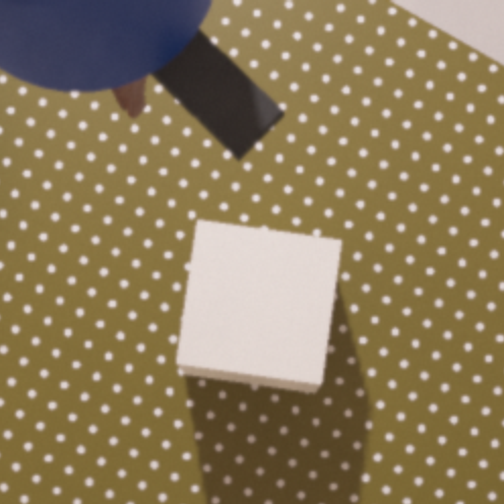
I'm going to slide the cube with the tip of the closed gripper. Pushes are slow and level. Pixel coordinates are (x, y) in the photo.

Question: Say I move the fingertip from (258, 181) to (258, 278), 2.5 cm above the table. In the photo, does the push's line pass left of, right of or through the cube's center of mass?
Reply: Through it

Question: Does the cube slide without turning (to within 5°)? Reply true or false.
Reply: true
